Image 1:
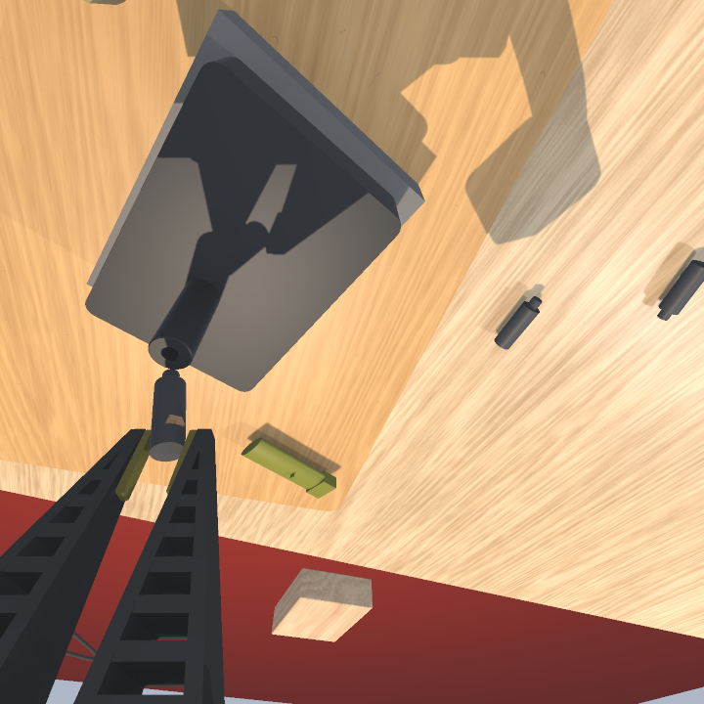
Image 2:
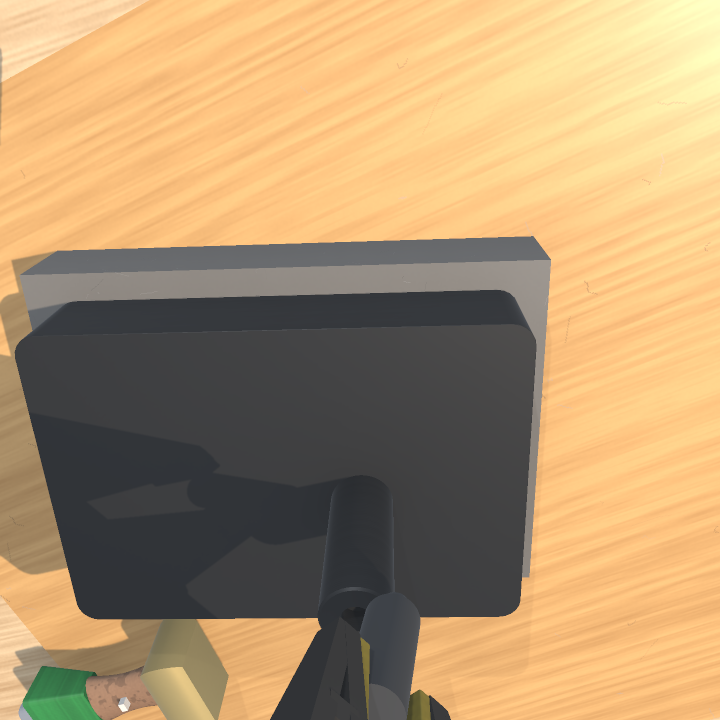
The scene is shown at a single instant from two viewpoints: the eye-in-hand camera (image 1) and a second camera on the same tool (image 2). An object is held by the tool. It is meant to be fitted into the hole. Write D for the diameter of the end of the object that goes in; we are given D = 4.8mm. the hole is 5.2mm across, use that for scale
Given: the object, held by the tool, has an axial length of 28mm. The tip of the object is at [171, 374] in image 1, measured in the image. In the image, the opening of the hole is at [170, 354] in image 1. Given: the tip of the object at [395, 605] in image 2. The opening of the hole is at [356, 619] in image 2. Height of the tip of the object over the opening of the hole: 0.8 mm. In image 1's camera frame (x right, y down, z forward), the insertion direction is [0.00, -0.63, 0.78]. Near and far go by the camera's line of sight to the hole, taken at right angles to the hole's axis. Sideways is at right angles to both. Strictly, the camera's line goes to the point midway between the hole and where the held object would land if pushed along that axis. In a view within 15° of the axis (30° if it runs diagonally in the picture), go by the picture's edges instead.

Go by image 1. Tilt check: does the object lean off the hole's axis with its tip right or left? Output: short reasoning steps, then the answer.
Tip at [171, 374]
20 mm back along its center line: [168, 426]
If it were straight, that would be at [145, 424]
The difference has a component of 21.5 px right
At about 3.95 px/mm, that's 21.5 / 3.95 = 5.4 mm
Its back end leans asin(5.4 / 20) = 16° that way, so its tip points left
Final answer: left

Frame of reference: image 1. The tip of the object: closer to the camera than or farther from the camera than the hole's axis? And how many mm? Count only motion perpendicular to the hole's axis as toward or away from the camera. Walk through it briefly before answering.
Image 1: tip at [171, 374], hole at [170, 354]
Image 2: tip at [395, 605], hole at [356, 619]
Let g be the gap along the axis, d the offset away from image 1's camera, and s the offset to the right in image 1
s ≈ 2.9 mm
In image 1 it looks 5.4 mm out along the axis: 0.71 g + 0.71 d - 0.01 s = 5.4
In image 2 it looks 6.2 mm across the axis (right is positive): 0.98 d - 0.18 s = 6.2
Solving: g = 0.8 mm, d = 6.9 mm
Final answer: farther, 6.9 mm

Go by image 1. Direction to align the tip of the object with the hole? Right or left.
left
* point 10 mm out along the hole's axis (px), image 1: [157, 377]
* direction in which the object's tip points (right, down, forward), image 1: [-0.27, -0.67, 0.69]
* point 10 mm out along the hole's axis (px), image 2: [353, 667]
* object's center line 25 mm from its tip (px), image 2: [375, 699]
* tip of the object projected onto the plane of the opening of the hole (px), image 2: [395, 602]
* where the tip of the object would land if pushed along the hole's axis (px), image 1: [172, 372]
